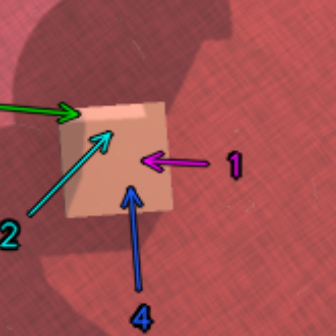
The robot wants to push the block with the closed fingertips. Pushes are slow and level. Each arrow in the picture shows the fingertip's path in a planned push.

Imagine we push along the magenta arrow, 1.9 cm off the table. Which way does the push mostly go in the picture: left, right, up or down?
left

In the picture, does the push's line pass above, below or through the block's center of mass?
Through it

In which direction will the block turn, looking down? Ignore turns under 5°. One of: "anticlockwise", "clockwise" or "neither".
neither
